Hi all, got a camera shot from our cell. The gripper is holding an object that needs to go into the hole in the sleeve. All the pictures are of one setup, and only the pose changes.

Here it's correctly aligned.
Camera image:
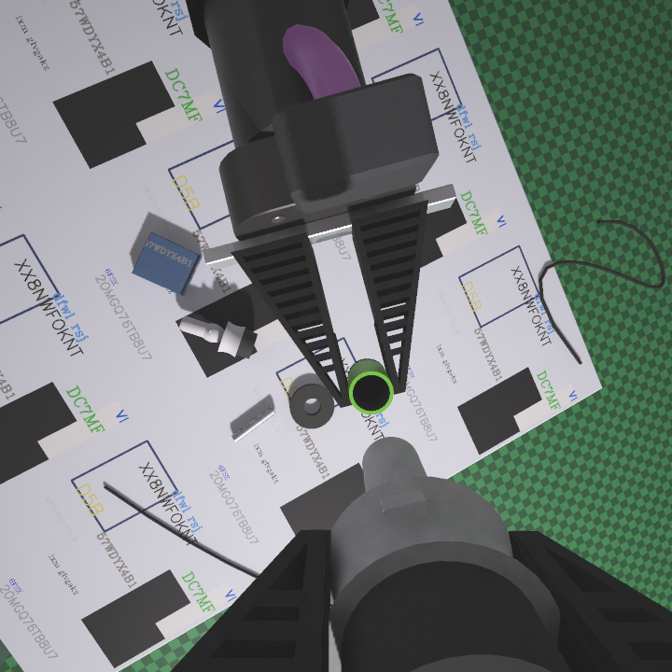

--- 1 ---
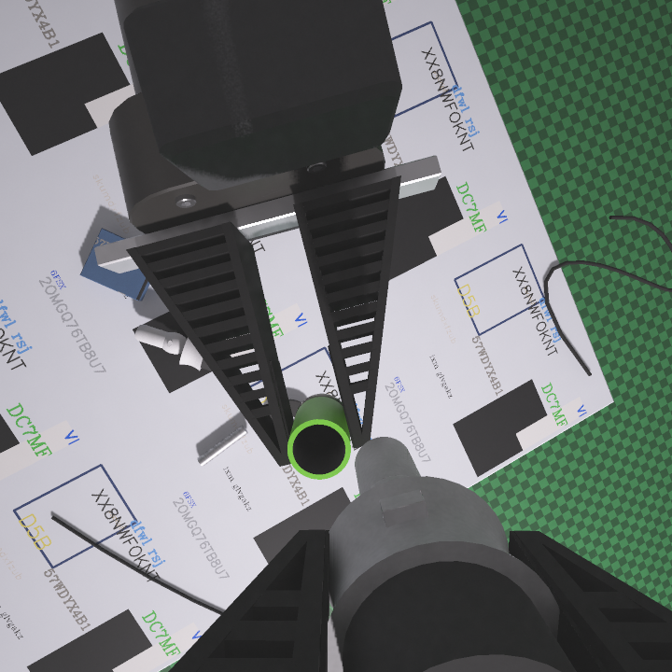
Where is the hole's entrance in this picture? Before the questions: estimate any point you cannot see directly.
(319, 449)
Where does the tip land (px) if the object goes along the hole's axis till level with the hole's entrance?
(378, 446)
